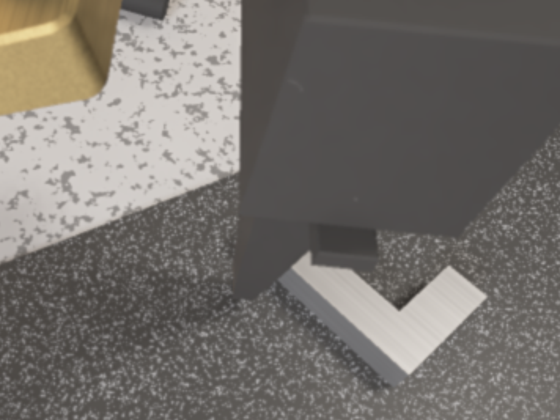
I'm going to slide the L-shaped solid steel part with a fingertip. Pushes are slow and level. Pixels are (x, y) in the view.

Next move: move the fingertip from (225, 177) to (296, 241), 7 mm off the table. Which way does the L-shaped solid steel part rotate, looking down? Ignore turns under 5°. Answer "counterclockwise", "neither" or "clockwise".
neither
